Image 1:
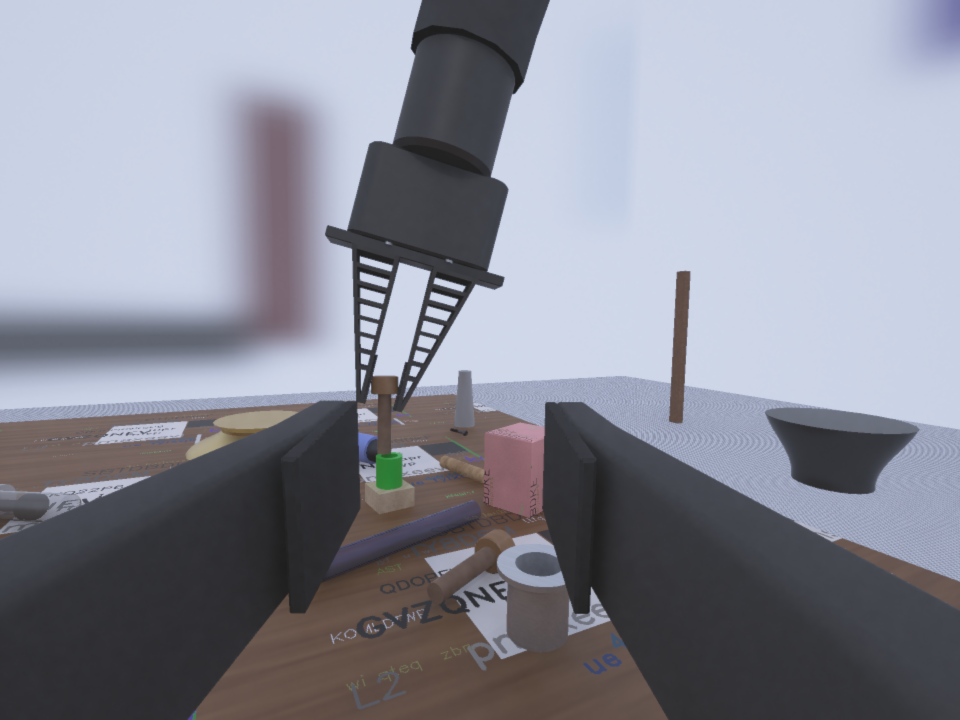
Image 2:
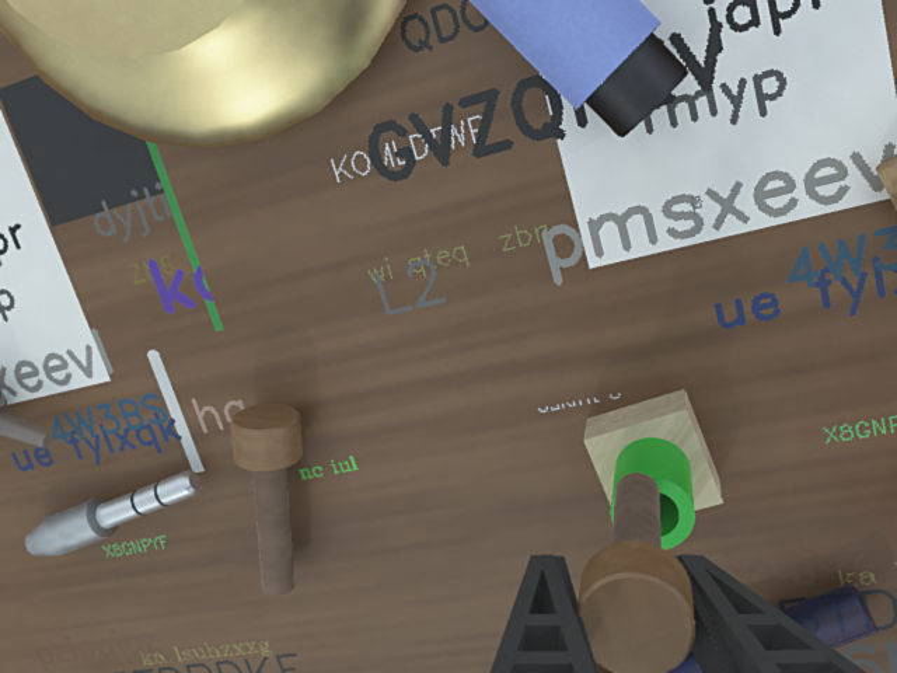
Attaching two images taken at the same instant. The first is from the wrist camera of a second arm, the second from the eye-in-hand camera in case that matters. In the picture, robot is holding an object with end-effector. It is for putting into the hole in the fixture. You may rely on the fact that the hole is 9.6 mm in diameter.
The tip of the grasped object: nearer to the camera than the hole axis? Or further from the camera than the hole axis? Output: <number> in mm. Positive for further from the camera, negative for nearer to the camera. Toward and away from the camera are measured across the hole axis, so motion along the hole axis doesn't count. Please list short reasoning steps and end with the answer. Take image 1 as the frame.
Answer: Image 1: tip at [384, 452], hole at [389, 455]
Image 2: tip at [637, 492], hole at [652, 514]
Let g be the gap along the axis, d the offset away from image 1's camera, and s the offset to the right in image 1
s ≈ -2.9 mm
In image 1 it looks 1.6 mm out along the axis: 0.96 g + 0.28 d = 1.6
In image 2 it looks -3.7 mm out along the axis: 0.49 g - 0.87 d + 0.04 s = -3.7
Solving: g = 0.4 mm, d = 4.3 mm
Answer: +4.3
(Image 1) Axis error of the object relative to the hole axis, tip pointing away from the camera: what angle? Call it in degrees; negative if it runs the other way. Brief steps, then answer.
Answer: If it were straight, the object would be seen about 74° from end-on
It's seen about 79° from end-on
Its rear end leans 79 - 74 = 5° further from the camera, so its tip points nearer to the camera
Answer: -5
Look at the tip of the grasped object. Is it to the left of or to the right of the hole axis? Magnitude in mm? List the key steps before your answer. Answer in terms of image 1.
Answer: Tip at [384, 452], hole at [389, 455]
Gap along the axis ≈ 0.4 mm
Pushed straight in, it lands at [384, 453]
Its miss has a component of 5.1 px to the left
Scale that way ≈ 1.77 px/mm
Offset = 5.1 / 1.77 = 2.9 mm
Answer: 2.9 mm left
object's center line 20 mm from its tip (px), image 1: [384, 418]
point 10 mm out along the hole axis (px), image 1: [389, 438]
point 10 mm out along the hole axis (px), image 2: [652, 543]
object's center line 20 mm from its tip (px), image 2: [636, 543]
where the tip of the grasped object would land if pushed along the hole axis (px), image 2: [637, 491]
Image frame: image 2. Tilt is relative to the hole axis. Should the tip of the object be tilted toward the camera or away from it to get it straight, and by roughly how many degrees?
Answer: Toward the camera, 5°
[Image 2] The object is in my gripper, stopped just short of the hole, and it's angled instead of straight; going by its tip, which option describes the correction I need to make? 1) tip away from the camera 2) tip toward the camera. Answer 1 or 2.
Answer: 2
